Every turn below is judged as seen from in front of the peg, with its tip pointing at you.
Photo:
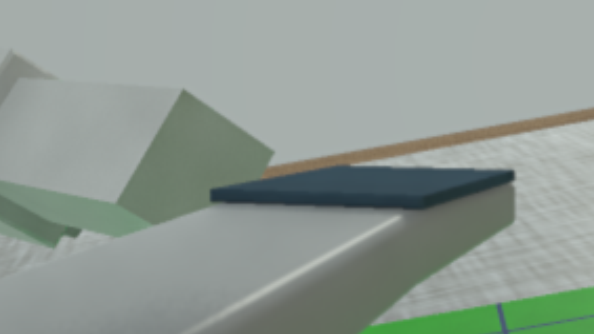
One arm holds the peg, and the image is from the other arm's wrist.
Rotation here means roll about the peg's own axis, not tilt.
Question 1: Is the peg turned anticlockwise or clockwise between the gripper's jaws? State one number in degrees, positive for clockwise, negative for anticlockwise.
-3
